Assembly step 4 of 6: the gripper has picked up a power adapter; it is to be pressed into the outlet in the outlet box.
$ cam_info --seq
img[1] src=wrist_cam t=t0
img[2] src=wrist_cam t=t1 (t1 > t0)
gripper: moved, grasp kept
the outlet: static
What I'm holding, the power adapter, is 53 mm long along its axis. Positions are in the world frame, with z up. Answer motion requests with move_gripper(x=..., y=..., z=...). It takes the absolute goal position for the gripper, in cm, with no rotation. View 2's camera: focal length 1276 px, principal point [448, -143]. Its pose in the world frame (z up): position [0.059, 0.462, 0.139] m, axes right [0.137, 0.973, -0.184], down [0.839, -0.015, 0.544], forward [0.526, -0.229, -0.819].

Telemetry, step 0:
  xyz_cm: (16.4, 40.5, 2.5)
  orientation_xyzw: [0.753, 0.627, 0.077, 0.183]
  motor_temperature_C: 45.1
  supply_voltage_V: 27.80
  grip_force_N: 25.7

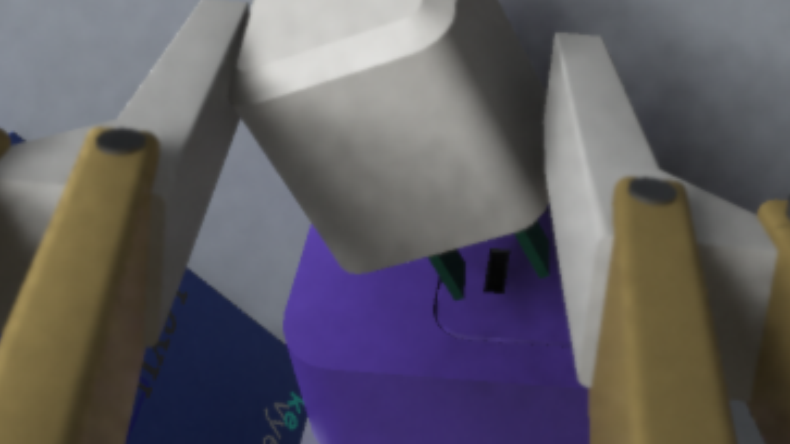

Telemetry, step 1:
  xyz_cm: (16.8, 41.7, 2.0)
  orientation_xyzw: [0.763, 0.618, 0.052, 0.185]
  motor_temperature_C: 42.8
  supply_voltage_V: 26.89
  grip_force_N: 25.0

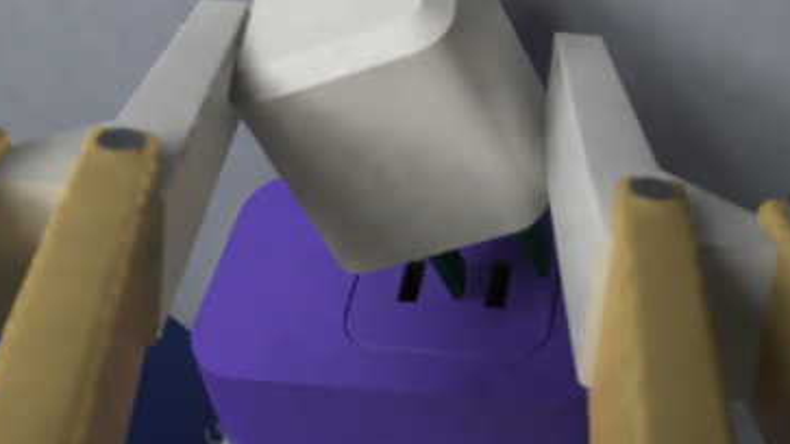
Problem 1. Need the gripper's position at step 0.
(16.4, 40.5, 2.5)

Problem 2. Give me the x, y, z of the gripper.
(16.8, 41.7, 2.0)
